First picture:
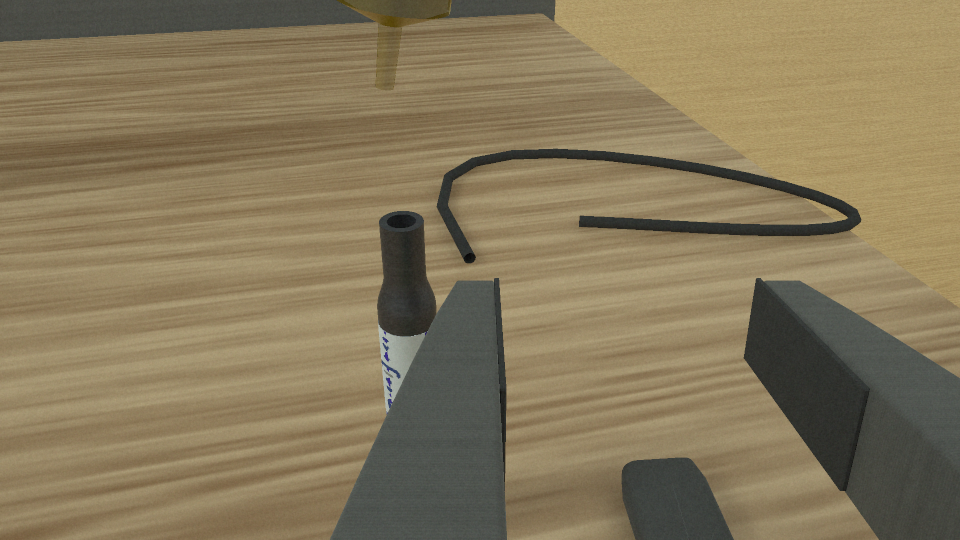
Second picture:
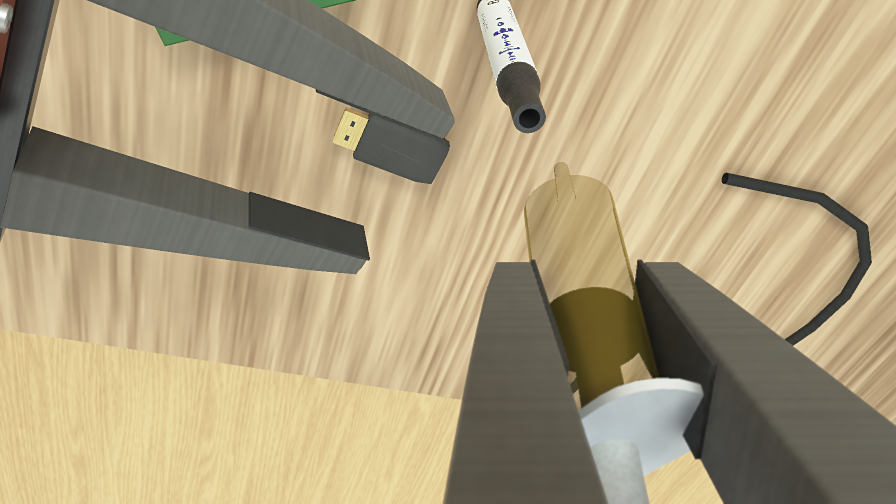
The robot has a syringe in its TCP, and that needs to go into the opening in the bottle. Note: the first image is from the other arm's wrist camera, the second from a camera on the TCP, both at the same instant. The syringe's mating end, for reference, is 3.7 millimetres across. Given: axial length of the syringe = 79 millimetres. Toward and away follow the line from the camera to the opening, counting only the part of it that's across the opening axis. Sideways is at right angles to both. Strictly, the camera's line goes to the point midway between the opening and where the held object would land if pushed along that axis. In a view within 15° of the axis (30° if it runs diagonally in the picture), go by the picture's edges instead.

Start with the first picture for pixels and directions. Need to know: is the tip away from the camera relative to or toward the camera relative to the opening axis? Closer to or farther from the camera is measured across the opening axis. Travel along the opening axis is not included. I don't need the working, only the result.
Away
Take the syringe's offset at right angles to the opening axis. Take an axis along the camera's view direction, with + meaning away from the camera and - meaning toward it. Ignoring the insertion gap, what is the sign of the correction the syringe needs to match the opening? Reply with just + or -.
-
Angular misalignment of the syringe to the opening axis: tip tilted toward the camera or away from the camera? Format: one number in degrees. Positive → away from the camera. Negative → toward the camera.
-1
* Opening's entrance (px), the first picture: [401, 221]
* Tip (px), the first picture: [384, 87]
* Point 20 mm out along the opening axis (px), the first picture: [394, 111]
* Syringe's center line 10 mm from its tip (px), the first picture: [390, 23]
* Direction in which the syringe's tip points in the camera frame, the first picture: [-0.16, 0.85, 0.50]
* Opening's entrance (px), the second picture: [529, 118]
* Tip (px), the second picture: [560, 167]
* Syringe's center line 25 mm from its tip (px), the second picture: [576, 253]
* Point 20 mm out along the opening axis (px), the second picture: [543, 160]
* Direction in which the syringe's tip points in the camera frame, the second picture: [0.00, -0.73, 0.69]
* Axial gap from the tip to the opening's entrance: 23.0 mm
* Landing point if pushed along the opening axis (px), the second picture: [542, 117]
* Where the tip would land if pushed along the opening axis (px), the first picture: [393, 213]
